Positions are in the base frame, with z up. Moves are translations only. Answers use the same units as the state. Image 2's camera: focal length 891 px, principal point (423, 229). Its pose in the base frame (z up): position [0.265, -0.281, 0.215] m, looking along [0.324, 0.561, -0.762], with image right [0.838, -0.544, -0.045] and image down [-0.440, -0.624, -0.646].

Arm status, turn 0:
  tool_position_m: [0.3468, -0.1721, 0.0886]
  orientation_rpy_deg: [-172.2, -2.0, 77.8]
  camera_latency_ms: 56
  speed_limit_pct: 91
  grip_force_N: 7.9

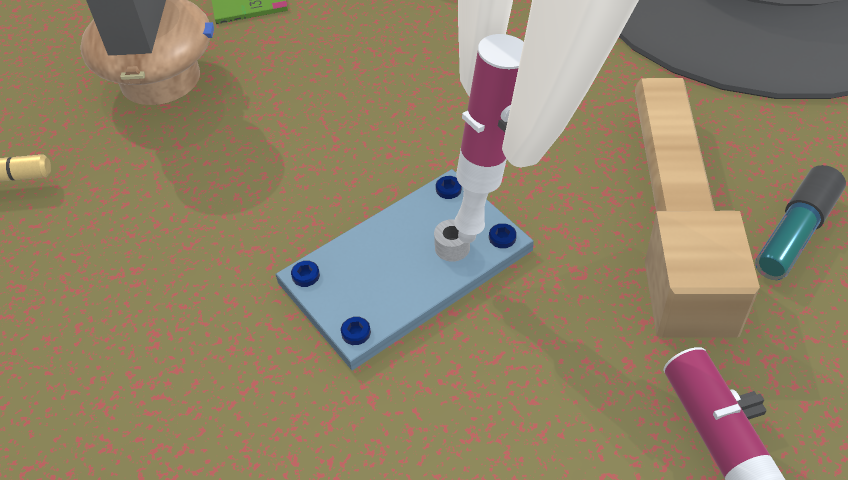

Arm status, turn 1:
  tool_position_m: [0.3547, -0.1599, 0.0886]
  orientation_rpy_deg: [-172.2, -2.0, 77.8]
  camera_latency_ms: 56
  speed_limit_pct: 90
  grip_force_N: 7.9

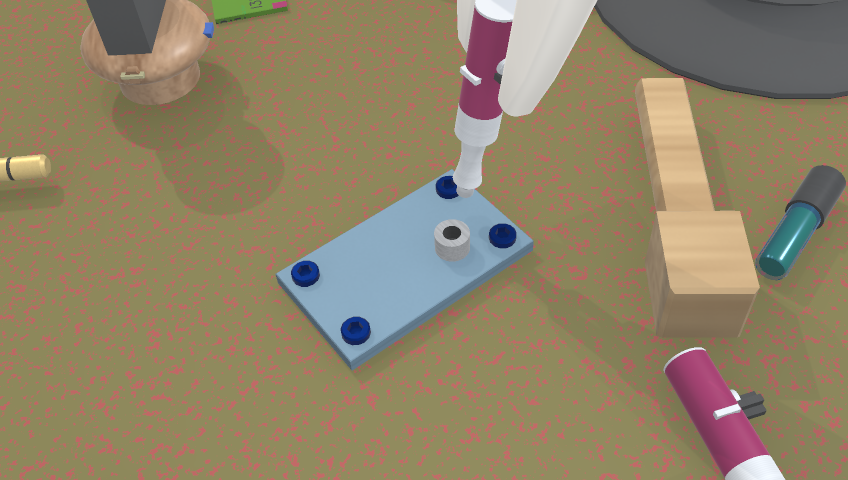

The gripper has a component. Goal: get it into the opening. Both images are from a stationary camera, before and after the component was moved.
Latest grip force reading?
7.9 N
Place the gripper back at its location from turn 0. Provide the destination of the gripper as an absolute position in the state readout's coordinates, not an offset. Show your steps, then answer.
Now at [0.3547, -0.1599, 0.0886]
Move by [-0.0079, -0.0122, 0.0000]
x: 0.3547 - 0.0079 = 0.3468
y: -0.1599 - 0.0122 = -0.1721
z: 0.0886 + 0.0000 = 0.0886
Answer: [0.3468, -0.1721, 0.0886]
